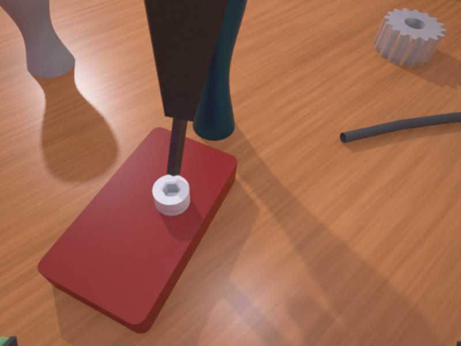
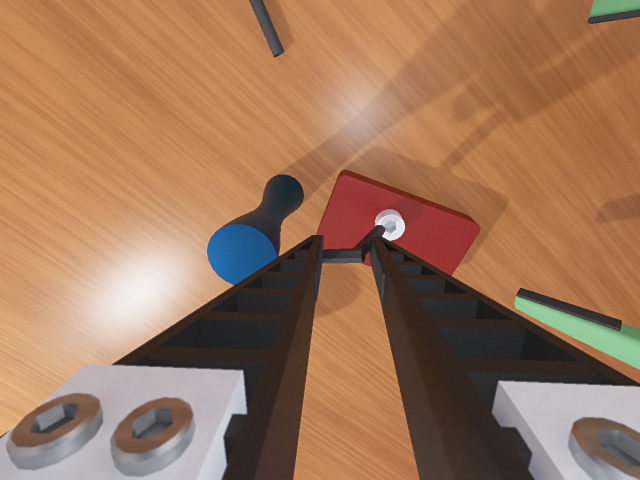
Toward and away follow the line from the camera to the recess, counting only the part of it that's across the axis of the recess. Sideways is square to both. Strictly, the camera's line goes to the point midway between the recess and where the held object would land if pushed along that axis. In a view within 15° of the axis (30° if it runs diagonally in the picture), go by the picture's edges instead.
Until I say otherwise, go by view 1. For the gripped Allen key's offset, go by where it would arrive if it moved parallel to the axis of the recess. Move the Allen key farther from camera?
No

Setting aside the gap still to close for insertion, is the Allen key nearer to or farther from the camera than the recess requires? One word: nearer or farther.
farther

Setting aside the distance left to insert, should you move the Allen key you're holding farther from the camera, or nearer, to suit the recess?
Nearer

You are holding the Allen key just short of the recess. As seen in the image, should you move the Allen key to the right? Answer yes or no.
No

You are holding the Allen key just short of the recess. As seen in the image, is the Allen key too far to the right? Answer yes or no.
Yes

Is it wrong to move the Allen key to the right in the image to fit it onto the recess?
Yes

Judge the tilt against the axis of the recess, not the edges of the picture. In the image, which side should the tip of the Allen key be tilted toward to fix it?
Right

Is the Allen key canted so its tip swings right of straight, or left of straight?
Left

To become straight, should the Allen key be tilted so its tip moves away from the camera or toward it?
It should be tilted so its tip moves away from the camera.
